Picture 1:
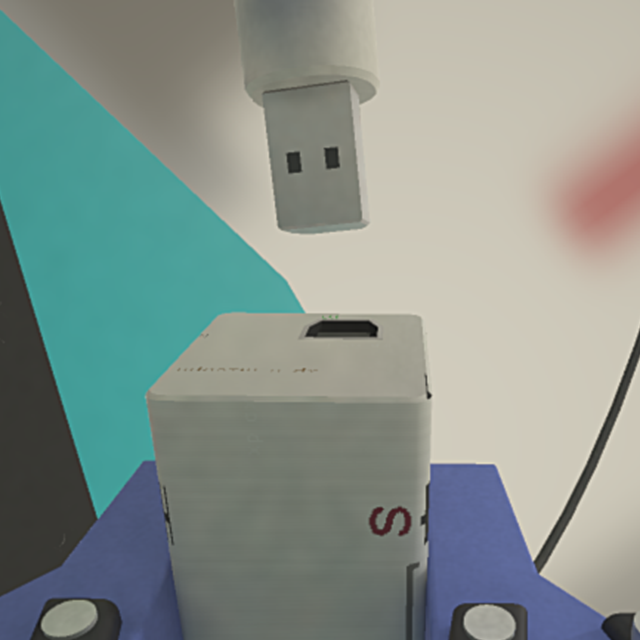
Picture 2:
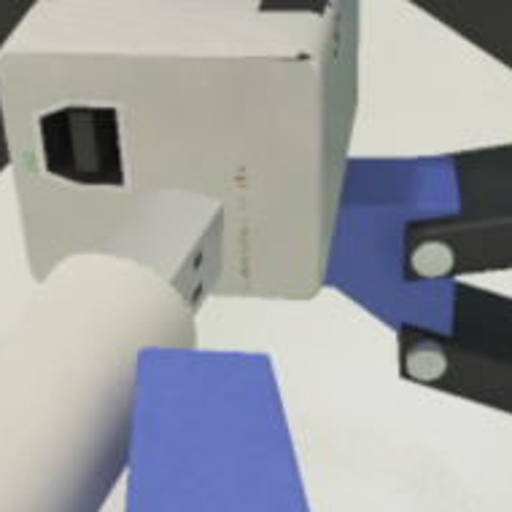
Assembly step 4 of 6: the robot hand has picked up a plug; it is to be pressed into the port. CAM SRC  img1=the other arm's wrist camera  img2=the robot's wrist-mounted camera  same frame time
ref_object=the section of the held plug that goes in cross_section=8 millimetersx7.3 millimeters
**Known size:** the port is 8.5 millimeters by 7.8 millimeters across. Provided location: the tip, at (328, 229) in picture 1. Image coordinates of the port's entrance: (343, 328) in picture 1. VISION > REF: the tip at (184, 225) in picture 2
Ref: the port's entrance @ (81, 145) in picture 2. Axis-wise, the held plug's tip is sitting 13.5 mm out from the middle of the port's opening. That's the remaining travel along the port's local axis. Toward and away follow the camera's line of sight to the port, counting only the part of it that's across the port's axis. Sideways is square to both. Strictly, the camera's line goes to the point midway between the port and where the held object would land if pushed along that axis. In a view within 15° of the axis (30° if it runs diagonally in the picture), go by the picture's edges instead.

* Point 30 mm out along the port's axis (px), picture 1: (336, 46)
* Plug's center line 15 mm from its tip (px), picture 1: (311, 60)
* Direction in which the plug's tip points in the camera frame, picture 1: [0.09, 0.97, 0.21]
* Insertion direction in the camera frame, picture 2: [0.18, -0.59, 0.79]
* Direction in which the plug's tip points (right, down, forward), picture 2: [0.39, -0.64, 0.67]
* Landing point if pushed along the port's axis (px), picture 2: (212, 151)
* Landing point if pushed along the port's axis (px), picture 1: (333, 362)

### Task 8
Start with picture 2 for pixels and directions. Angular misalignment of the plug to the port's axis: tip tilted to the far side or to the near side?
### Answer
Near side

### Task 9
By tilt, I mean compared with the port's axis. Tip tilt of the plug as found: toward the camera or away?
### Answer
As found, the tip is tilted 11° toward the camera.

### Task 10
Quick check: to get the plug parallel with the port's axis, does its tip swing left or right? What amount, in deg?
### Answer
Left, 9°

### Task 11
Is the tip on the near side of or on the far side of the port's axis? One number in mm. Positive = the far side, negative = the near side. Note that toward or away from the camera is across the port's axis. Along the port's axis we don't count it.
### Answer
-5.6

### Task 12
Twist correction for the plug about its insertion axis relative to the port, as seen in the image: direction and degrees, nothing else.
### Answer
counterclockwise 6°

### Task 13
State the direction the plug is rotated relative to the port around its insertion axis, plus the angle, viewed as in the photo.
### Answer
clockwise, 6°
